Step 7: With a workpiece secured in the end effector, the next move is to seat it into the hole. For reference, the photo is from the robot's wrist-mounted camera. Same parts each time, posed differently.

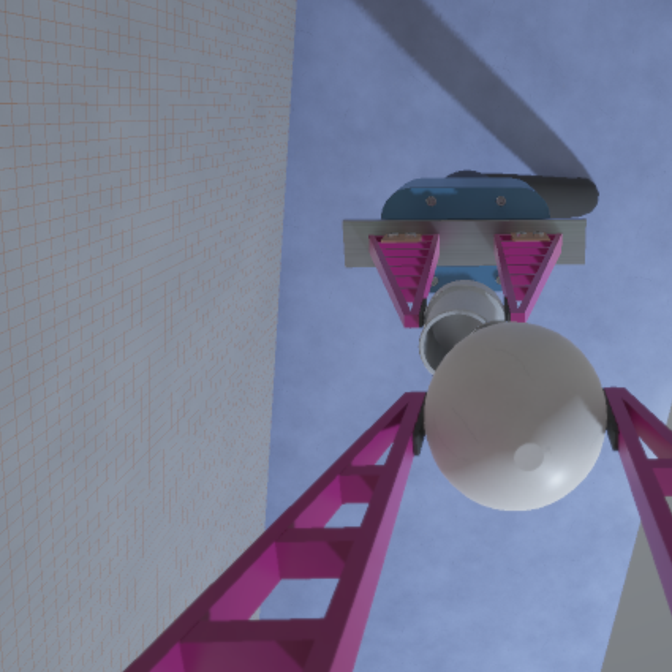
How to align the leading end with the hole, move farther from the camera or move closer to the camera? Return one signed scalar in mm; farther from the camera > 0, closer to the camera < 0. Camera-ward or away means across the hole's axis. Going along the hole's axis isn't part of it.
2.5
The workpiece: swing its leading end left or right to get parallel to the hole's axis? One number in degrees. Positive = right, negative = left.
6
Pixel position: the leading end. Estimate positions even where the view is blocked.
[496, 350]
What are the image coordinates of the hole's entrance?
[458, 347]

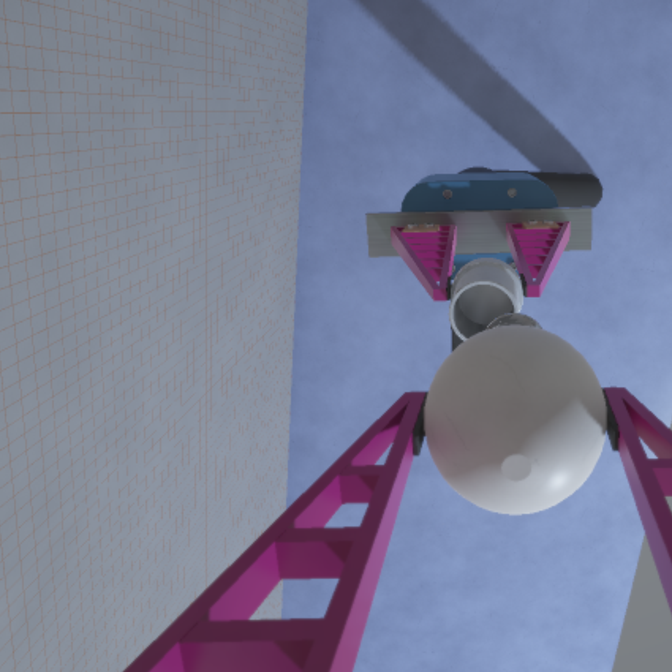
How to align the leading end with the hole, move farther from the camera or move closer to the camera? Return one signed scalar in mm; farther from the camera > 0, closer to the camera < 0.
1.6
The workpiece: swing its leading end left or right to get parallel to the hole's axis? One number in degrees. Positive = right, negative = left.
0
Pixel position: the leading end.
[514, 342]
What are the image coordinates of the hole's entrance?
[483, 314]

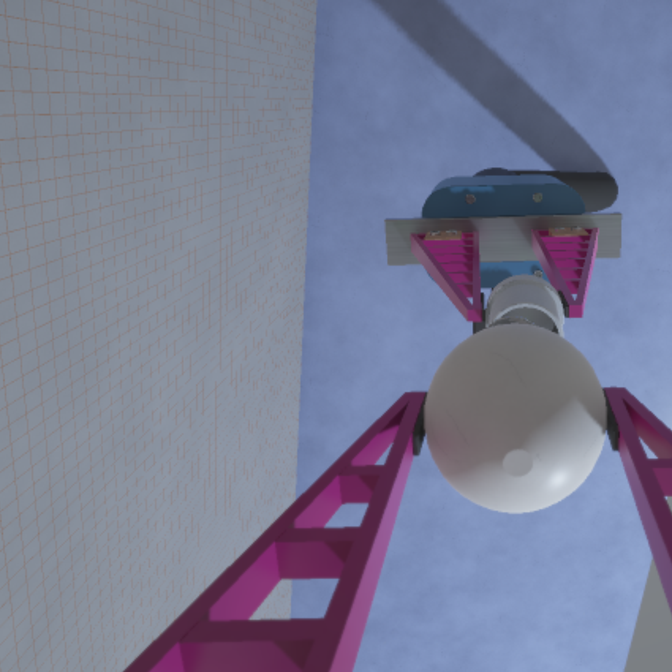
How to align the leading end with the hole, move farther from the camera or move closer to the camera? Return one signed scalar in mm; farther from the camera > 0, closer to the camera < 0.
2.4
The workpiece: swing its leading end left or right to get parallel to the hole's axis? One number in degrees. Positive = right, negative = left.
1
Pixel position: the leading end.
[512, 346]
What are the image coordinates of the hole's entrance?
[525, 339]

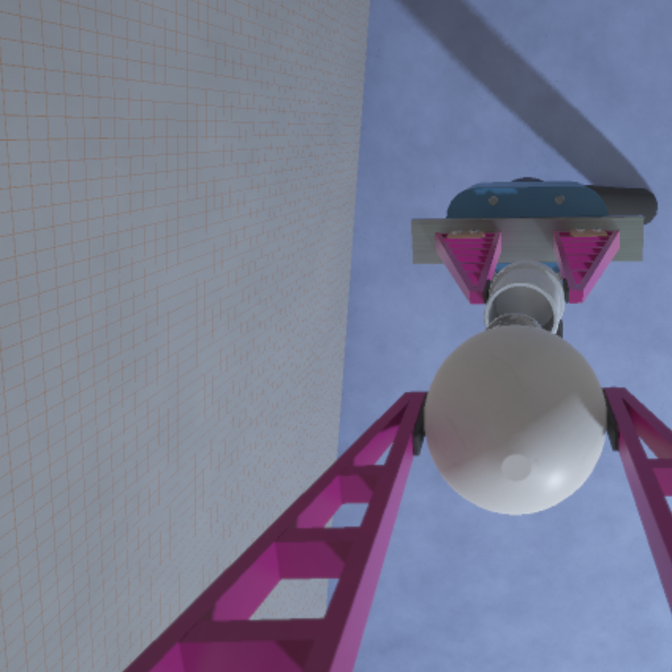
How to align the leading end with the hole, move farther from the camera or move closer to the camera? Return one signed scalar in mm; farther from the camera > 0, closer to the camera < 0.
-2.0
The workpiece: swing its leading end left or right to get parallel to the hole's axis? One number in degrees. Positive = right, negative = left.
6
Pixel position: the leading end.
[514, 342]
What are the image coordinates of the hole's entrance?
[520, 318]

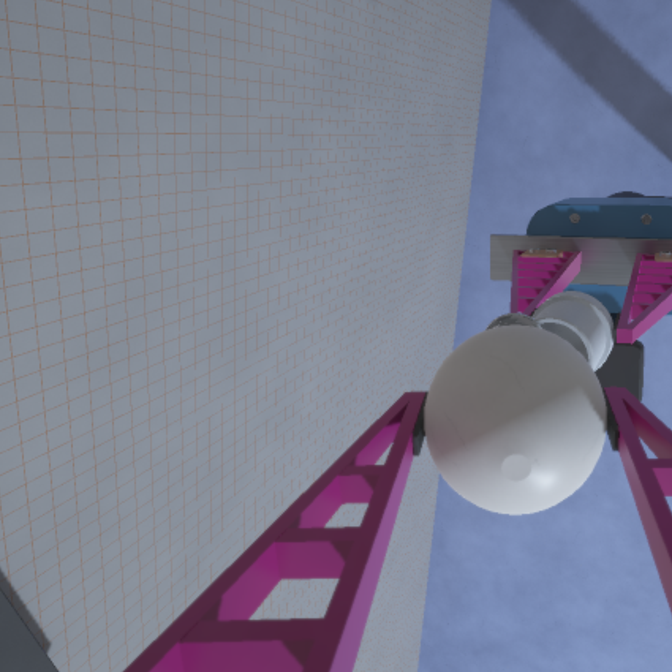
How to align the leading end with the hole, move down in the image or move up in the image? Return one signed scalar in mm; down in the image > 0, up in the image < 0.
3.8
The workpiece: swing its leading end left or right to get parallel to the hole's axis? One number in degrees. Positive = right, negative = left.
19
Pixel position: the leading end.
[514, 342]
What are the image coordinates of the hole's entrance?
[552, 357]

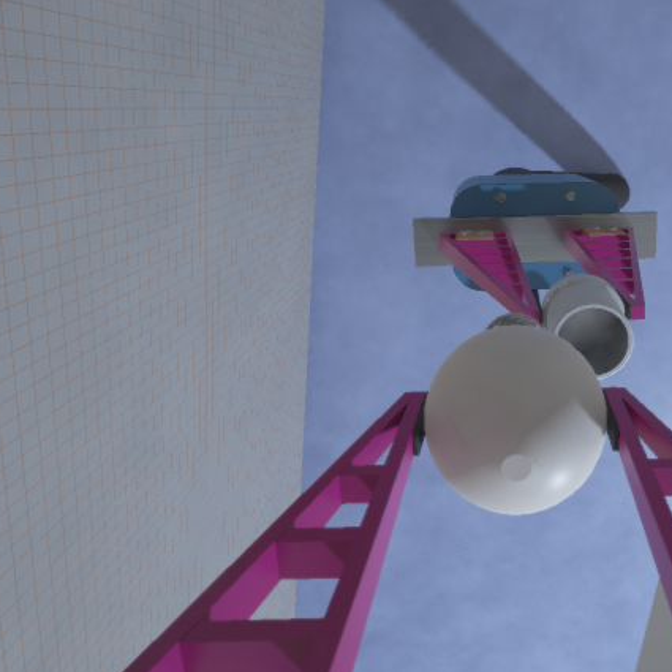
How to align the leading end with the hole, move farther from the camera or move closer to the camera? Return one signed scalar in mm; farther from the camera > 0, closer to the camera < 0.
4.5
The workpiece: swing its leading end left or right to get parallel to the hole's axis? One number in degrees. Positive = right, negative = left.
0
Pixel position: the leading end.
[514, 342]
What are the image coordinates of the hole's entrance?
[592, 342]

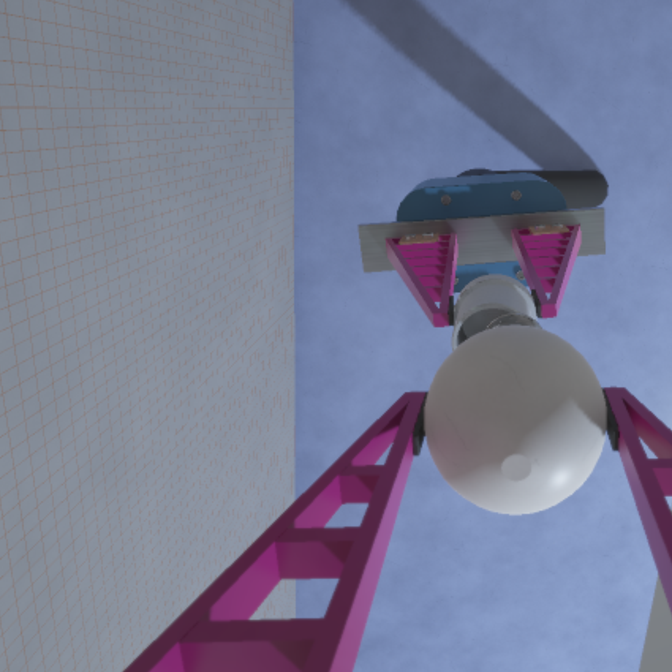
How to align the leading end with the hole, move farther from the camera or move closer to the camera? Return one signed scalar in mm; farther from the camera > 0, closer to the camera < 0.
0.5
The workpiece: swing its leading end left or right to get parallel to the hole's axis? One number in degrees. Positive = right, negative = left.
0
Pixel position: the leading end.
[514, 342]
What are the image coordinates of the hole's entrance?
[492, 343]

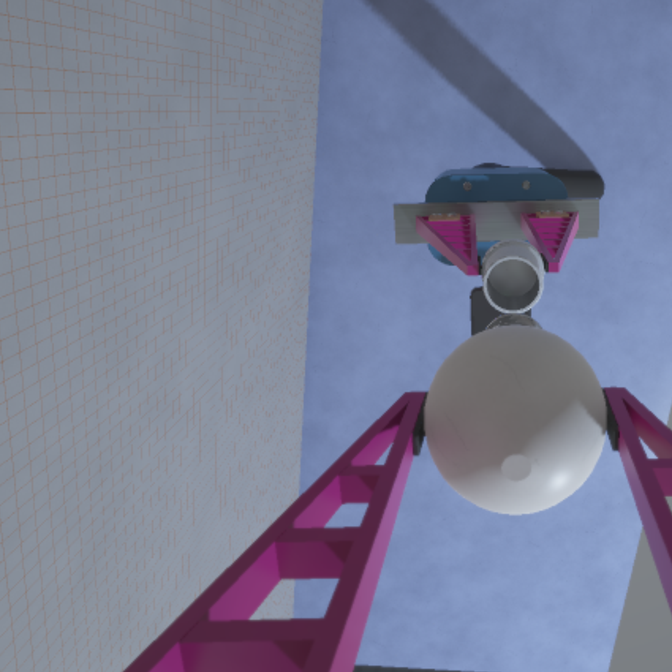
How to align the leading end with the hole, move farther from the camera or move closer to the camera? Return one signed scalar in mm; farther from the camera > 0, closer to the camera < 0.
0.0
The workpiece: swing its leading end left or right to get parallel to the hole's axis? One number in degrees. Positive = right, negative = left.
0
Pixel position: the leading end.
[514, 342]
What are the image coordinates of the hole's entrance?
[513, 285]
